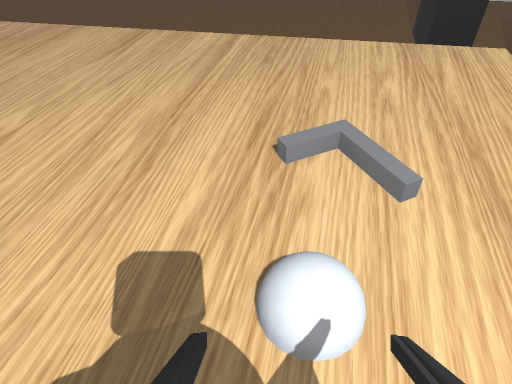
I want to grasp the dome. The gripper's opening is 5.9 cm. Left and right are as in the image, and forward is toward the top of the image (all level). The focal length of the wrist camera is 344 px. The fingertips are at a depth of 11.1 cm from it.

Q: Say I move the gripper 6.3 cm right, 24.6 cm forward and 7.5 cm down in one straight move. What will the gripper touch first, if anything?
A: The L-shaped solid steel piece
